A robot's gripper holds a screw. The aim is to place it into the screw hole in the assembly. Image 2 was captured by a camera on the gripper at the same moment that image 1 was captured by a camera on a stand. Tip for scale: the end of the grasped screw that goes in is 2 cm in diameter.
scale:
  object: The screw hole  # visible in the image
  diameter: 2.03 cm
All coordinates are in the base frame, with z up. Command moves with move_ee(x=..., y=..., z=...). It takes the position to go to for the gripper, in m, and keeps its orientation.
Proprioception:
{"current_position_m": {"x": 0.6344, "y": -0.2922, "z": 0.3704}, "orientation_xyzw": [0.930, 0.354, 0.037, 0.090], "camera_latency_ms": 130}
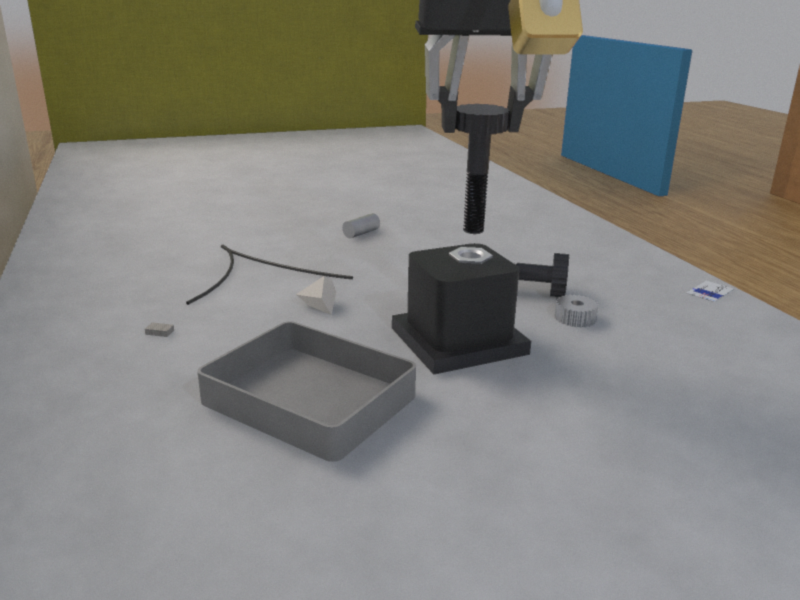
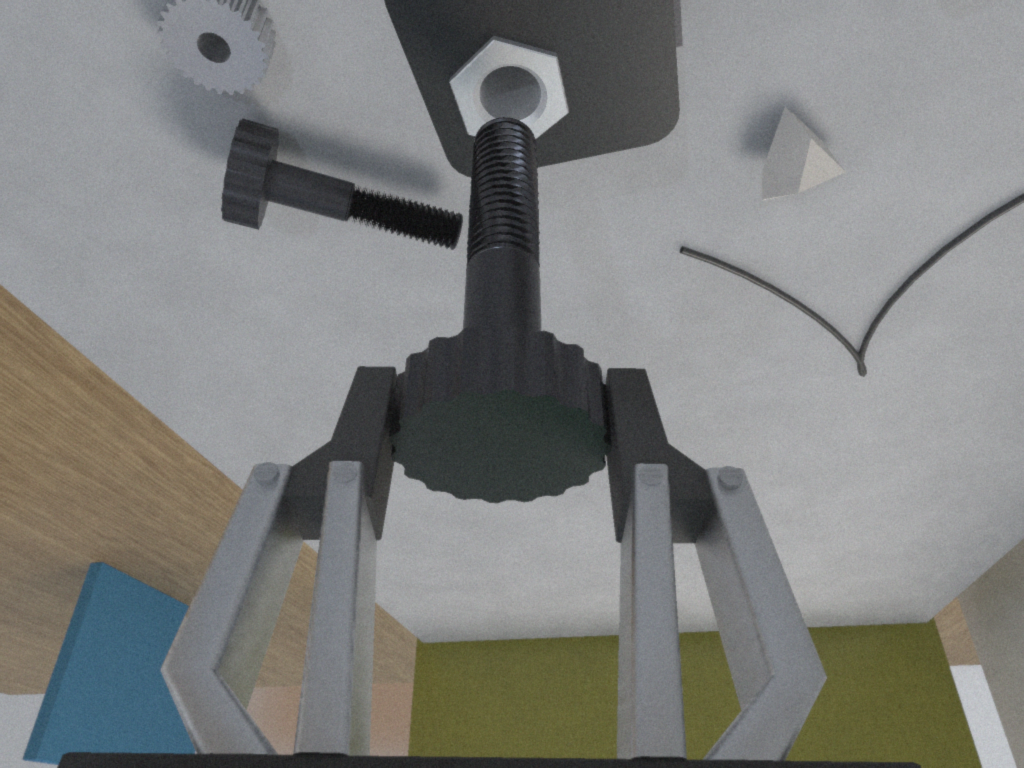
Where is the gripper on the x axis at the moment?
0.6344
